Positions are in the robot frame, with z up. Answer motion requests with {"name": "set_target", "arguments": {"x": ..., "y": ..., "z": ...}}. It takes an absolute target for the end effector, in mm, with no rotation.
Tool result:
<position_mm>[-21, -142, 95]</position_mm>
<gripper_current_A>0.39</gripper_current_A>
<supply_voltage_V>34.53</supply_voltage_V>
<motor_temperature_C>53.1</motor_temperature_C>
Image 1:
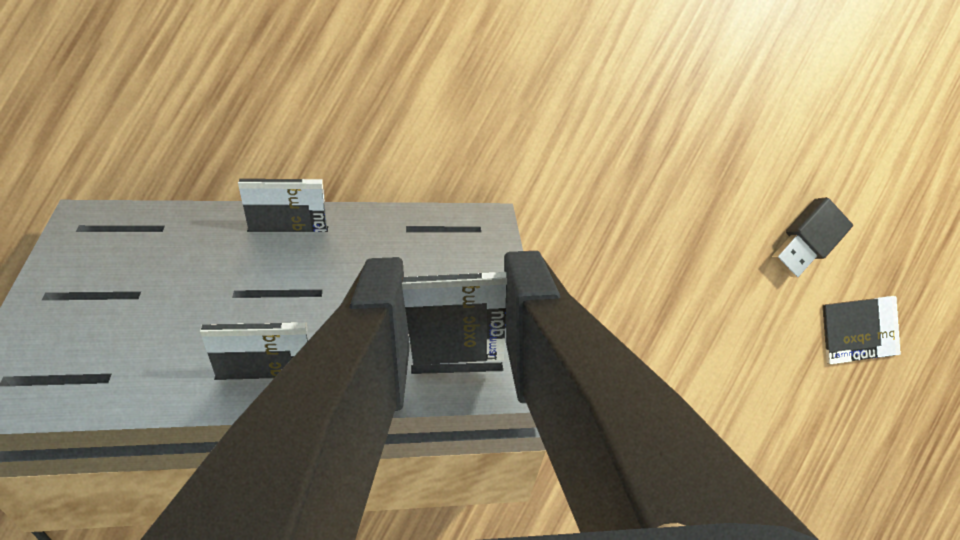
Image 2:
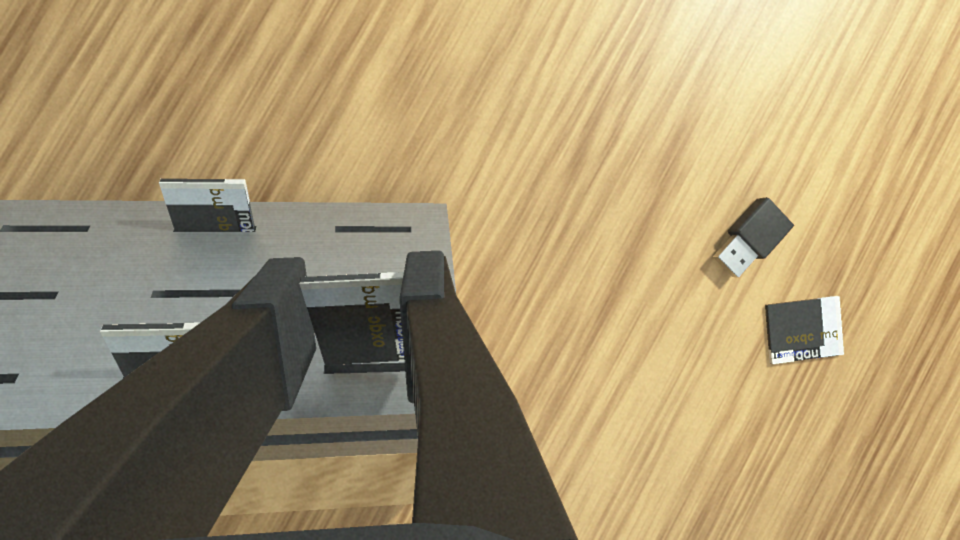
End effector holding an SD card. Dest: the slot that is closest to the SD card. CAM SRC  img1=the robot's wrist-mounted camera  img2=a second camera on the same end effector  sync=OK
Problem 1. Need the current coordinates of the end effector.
[-21, -142, 95]
